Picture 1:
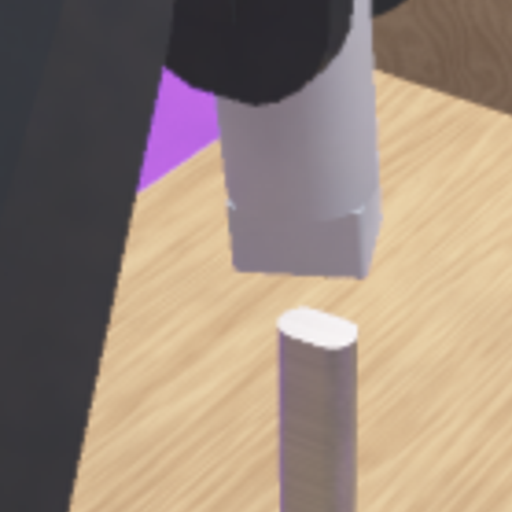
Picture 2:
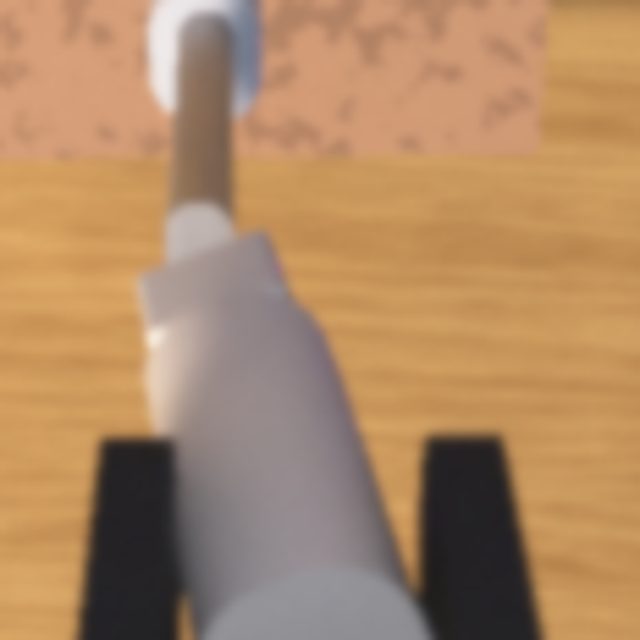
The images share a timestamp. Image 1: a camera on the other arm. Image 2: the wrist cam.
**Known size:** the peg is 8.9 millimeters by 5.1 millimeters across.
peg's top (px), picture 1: [317, 327]
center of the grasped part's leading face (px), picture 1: [309, 245]
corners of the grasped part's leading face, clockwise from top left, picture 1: [254, 210], [383, 217], [366, 281], [231, 273]
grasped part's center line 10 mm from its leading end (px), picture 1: [302, 167]
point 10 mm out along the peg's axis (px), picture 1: [317, 247]
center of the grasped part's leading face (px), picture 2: [231, 328]
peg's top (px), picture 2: [199, 256]
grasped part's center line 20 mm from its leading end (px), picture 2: [271, 481]
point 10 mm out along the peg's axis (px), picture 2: [197, 321]
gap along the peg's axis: 11.9 mm
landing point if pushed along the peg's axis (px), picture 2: [232, 251]
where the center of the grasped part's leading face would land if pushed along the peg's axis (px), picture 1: [309, 341]

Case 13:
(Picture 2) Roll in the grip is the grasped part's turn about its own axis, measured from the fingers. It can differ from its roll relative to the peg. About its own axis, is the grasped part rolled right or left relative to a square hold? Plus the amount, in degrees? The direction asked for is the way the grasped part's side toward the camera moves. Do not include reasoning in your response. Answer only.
19° left

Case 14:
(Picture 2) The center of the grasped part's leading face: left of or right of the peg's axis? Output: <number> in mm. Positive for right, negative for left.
2.4

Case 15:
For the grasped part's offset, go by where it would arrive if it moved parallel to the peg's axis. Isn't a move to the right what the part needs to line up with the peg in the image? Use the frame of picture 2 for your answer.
No

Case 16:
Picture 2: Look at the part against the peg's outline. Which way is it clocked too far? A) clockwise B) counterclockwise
B

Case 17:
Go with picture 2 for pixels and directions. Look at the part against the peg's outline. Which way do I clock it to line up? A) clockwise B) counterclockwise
A

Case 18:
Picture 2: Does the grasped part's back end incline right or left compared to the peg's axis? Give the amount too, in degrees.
7° right

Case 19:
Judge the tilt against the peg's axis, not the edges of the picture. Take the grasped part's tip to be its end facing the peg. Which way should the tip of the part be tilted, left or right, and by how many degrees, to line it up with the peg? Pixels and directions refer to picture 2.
Right, 7 degrees

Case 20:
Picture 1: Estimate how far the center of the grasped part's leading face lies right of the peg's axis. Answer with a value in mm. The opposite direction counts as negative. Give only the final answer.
-0.9

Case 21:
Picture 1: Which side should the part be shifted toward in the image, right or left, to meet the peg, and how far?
Right, 0.9 mm
